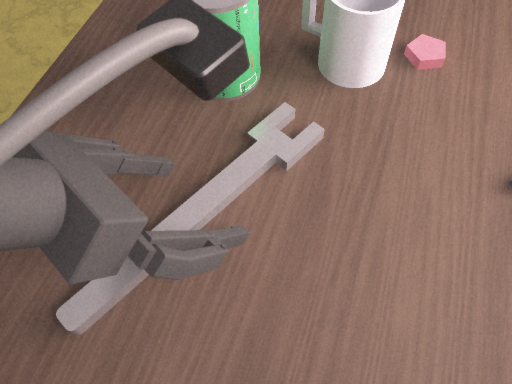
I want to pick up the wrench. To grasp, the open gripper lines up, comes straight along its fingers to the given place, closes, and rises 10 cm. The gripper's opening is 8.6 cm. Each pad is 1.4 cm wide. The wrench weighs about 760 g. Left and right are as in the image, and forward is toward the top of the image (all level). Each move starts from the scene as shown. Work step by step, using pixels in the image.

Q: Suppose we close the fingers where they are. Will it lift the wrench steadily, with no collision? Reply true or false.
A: Open fingertips: [172, 170] and [237, 231]
Their height above the table: 1.5 cm
Way in: clear.
The fingers overlap it by 0.4 cm from their tips.
Width at the pads: 2.2 cm
Once gripped, the pads press on it head-on.
Weight: about 760 g
Center of mass: [210, 200]
The pads can hold that.
Answer: true

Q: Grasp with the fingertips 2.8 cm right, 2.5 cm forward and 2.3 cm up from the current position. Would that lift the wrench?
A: Open fingertips: [201, 131] and [271, 190]
Their height above the table: 3.7 cm
Way in: clear.
Between the pads: nothing. They close 2.5 cm short of it.
Answer: No.

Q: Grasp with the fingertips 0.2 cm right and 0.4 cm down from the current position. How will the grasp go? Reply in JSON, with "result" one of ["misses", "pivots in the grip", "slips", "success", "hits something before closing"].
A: Open fingertips: [175, 172] and [241, 233]
Their height above the table: 1.1 cm
Way in: clear.
The fingers overlap it by 0.9 cm from their tips.
Width at the pads: 2.2 cm
Once gripped, the pads press on it head-on.
Weight: about 760 g
Center of mass: [210, 200]
The pads can hold that.
Answer: {"result": "success"}

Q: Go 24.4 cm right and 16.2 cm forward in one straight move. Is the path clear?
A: Path of the gripper's tip: [203, 199] to [448, 60]
Height above the table: 1.5 cm to 1.5 cm
After 8.8 cm, a finger hits the wrench at [253, 128].
Answer: No

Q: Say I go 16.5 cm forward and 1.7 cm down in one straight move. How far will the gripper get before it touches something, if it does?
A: Path of the gripper's tip: [203, 199] to [215, 75]
Height above the table: 1.5 cm to -0.2 cm
After 4.5 cm, a finger hits the wrench at [229, 194].
Answer: About 4.5 cm

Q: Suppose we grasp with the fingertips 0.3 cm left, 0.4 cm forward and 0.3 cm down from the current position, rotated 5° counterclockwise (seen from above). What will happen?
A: Open fingertips: [167, 171] and [238, 225]
Their height above the table: 1.1 cm
Way in: clear.
The fingers overlap it by 0.9 cm from their tips.
Width at the pads: 2.3 cm
Once gripped, the pads press on it about 5° from head-on.
Weight: about 760 g
Center of mass: [210, 200]
The pads can hold that.
Answer: It's held firmly, and lifts cleanly.
